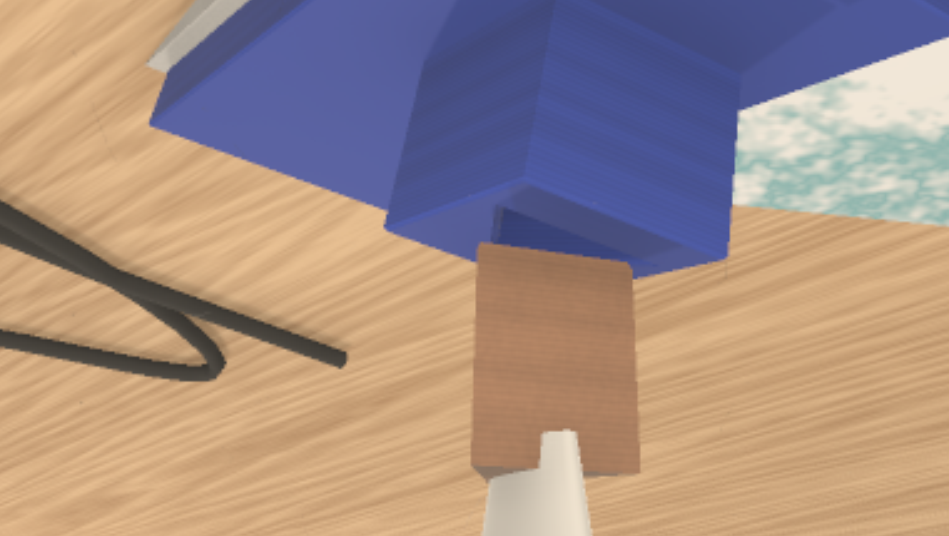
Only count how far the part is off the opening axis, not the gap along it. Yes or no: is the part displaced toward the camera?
No

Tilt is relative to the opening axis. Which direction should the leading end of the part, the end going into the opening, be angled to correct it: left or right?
right

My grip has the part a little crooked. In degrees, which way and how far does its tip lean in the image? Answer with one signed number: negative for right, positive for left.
9.3°

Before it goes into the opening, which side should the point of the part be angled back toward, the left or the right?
It should be angled back toward the right.

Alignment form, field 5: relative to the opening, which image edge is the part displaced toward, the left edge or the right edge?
Left edge
